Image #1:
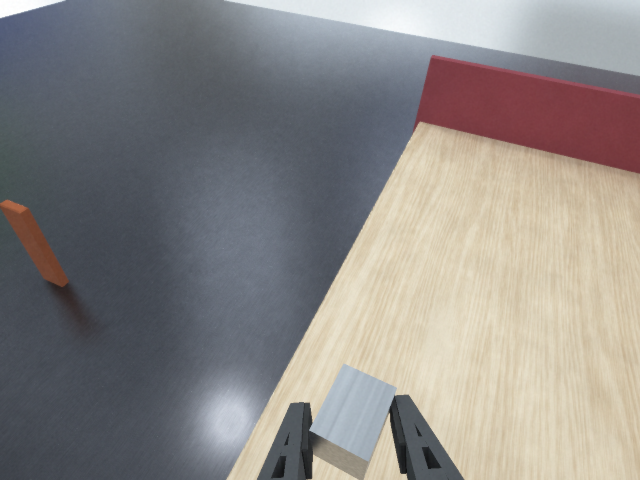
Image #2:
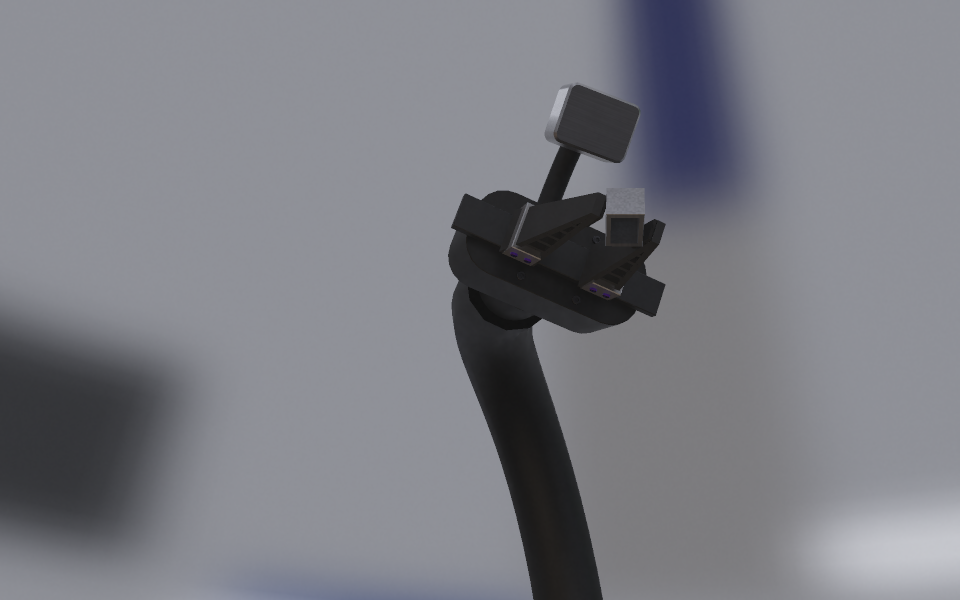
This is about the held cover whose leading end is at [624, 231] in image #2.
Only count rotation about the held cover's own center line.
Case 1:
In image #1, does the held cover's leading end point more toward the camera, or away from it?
Away
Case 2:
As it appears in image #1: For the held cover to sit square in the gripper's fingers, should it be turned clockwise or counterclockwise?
Counterclockwise
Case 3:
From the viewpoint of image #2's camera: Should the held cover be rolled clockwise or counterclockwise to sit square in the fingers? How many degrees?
29° clockwise
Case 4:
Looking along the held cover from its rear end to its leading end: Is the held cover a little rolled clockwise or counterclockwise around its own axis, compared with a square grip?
Clockwise
